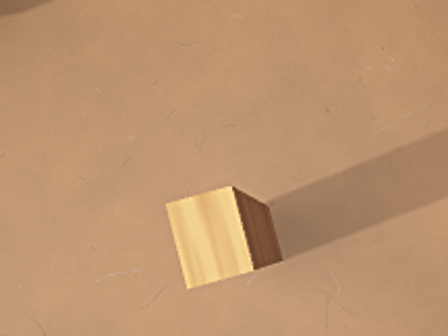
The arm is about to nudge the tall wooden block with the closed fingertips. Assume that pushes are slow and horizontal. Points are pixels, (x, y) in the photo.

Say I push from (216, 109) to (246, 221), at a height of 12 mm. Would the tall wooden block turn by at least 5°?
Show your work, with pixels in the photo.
In the photo, it goes mostly down.
The center of mass is at (237, 238). Projected to the push's height, it's at (251, 239).
The push's line passes through the center of mass.
Pushing down, through the center of mass, slides it with almost no turn.
Answer: No
